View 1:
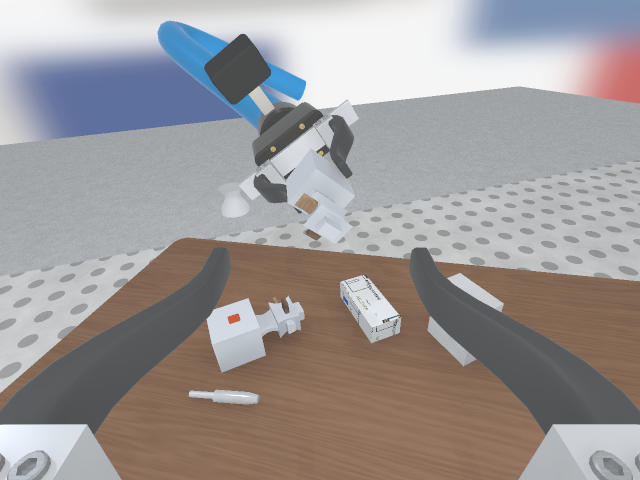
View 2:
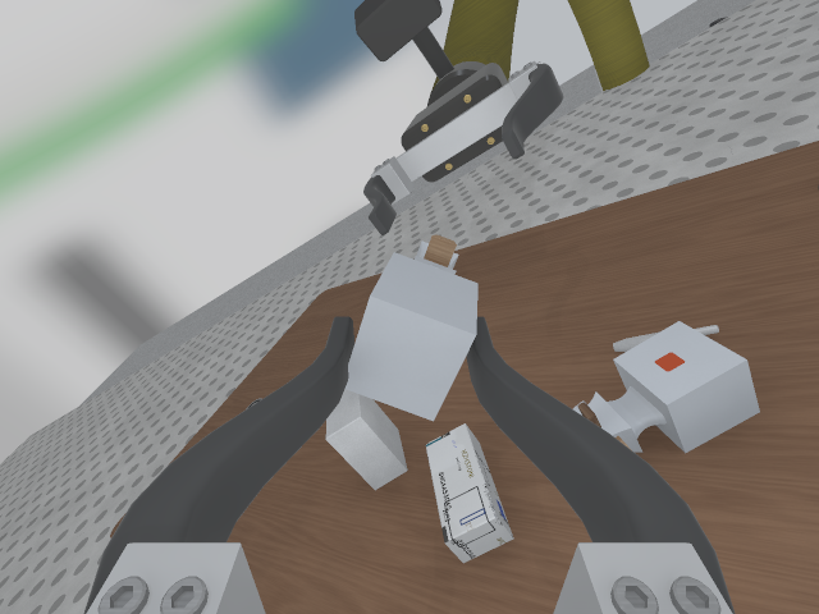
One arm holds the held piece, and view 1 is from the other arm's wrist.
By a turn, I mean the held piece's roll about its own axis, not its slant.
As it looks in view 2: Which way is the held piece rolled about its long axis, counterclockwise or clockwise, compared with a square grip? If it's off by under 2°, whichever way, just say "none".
Clockwise
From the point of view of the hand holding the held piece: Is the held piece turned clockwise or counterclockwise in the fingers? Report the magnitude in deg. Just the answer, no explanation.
18° clockwise
